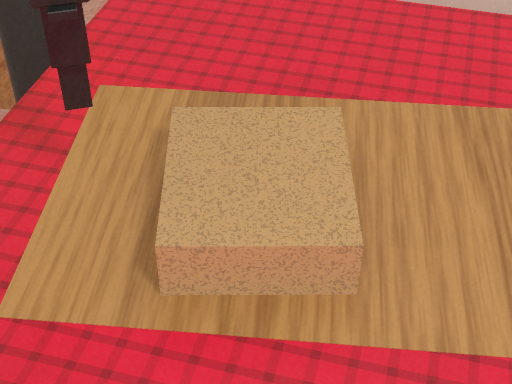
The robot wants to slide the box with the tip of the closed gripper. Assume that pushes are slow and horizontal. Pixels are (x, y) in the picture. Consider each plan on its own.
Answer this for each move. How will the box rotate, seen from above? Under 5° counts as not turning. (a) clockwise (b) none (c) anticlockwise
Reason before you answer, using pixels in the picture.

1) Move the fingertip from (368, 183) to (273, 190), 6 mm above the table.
Center of mass: (257, 193)
Looking along the push, its line passes 22 mm right of the center of mass.
Pushing on the right turns it counterclockwise.
Answer: c

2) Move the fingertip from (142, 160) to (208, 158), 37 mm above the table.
Center of mass: (257, 193)
Looking along the push, its line passes 25 mm left of the center of mass.
Pushing on the left turns it clockwise.
Answer: a

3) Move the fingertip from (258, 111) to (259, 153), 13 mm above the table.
Center of mass: (257, 193)
Looking along the push, its line passes 2 mm left of the center of mass.
That leaves almost no lever to turn it.
Answer: b

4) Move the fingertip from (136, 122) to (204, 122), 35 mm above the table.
Center of mass: (257, 193)
Looking along the push, its line passes 73 mm left of the center of mass.
Pushing on the left turns it clockwise.
Answer: a
